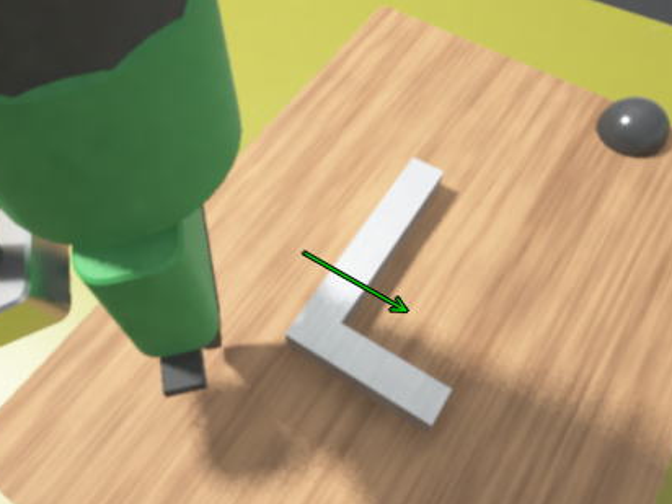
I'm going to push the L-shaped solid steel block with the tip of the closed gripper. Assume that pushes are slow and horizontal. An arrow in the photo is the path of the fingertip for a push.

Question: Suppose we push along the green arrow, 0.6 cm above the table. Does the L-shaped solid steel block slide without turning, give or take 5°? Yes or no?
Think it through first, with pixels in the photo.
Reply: The push goes from [304, 253] to [405, 310].
In the photo, it goes mostly right.
The center of mass is at [373, 290].
The push's line passes through the center of mass.
Pushing right, through the center of mass, slides it with almost no turn.
Answer: Yes
